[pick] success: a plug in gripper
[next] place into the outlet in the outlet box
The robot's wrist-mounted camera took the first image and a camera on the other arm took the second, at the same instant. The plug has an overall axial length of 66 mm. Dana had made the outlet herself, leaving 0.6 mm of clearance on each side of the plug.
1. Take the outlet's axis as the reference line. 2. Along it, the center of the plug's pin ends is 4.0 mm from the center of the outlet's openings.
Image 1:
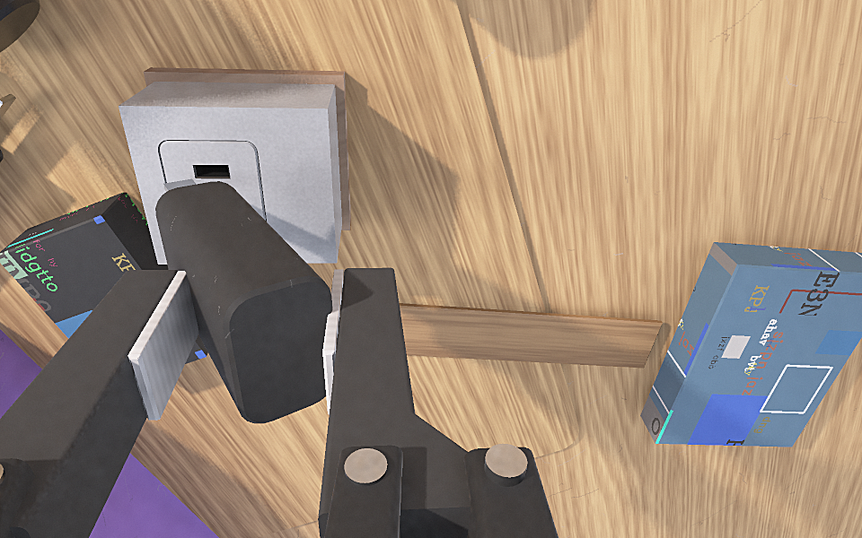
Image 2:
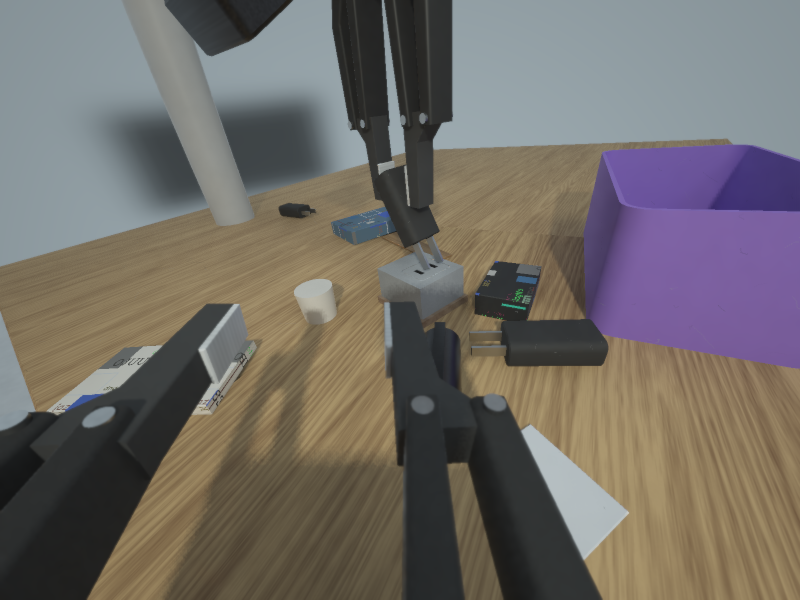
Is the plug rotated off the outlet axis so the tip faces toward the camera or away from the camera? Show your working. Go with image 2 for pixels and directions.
If it were straight, the plug would be seen about 64° from end-on
It's seen about 86° from end-on
Its tail end leans 86 - 64 = 22° away from the camera, so its tip points toward the camera
So: toward
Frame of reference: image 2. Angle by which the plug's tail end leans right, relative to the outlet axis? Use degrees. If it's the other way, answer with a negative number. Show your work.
Tip at [434, 265]
50 mm back along its center line: [402, 196]
If it were straight, that would be at [430, 188]
The difference has a component of 28.8 px left
At about 1.61 px/mm, that's 28.8 / 1.61 = 17.9 mm
Its tail end leans asin(17.9 / 50) = 21° that way, so its tip points right
So: -21
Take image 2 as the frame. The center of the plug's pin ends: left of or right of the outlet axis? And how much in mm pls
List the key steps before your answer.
Tip at [434, 265], outlet at [425, 268]
Gap along the axis ≈ 4.0 mm
Pushed straight in, it lands at [434, 270]
Its miss has a component of 8.3 px right
Scale that way ≈ 1.45 px/mm
Offset = 8.3 / 1.45 = 5.7 mm
So: right, 5.7 mm
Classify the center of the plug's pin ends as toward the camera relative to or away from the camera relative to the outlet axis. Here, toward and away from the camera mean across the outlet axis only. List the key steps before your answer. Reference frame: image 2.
Image 2: tip at [434, 265], outlet at [425, 268]
Image 1: tip at [183, 208], outlet at [216, 196]
Let g be the gap along the axis, d the offset away from image 2's camera, and s the offset to the right in image 2
s ≈ 5.8 mm
In image 2 it looks 1.7 mm out along the axis: 0.9 g + 0.45 d - 0.01 s = 1.7
In image 1 it looks -4.7 mm across the axis (right is positive): 0.99 d - 0.13 s = -4.7
Solving: g = 3.9 mm, d = -4.0 mm
So: toward
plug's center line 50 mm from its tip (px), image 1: [252, 306]
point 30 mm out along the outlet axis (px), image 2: [422, 227]
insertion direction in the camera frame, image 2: [0.10, 0.84, 0.54]
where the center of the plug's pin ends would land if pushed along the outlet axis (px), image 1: [188, 202]
